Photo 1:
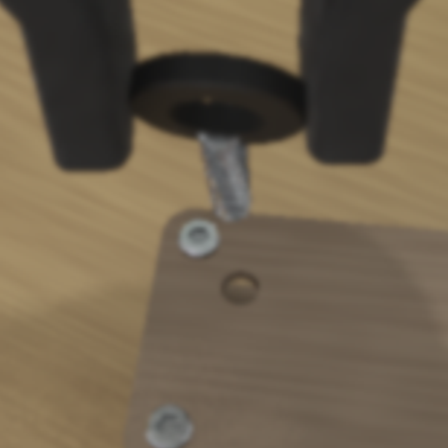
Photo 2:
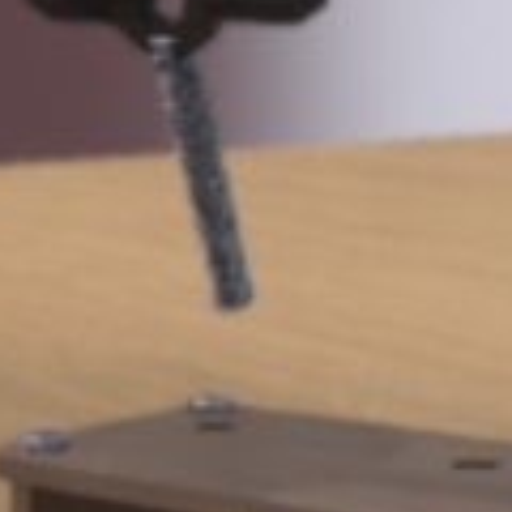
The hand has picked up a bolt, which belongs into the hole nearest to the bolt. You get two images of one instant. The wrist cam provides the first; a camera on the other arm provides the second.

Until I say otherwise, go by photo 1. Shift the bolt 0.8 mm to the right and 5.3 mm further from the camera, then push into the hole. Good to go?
No. That move goes the wrong way. Swing the bolt's upper end 19° further from the camera, pivoting on its leading end. Shift the bolt 0.8 mm to the right and 5.3 mm nearer to the camera. Then push it straight in.
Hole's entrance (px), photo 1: (240, 288)
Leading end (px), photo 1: (231, 203)
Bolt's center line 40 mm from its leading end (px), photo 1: (216, 92)
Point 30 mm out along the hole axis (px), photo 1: (237, 161)
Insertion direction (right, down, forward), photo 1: [0.02, 0.58, 0.81]
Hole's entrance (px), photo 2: (216, 427)
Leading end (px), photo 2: (234, 304)
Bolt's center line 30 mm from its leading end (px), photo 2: (175, 51)
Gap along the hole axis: 13.0 mm
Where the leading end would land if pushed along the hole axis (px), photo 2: (237, 418)
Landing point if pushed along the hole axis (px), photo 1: (233, 253)
